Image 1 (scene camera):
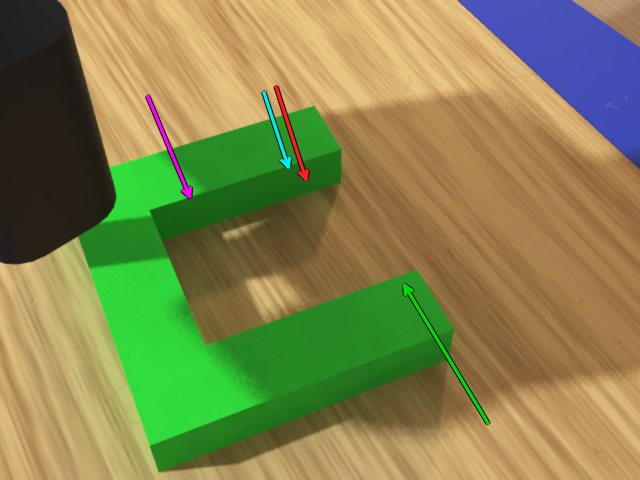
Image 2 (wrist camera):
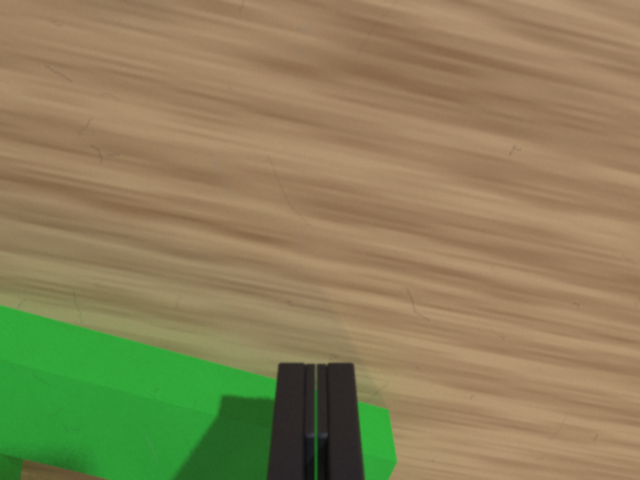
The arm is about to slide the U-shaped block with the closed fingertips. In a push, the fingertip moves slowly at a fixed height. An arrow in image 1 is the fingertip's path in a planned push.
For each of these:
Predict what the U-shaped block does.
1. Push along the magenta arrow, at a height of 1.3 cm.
It slides along with almost no turn.
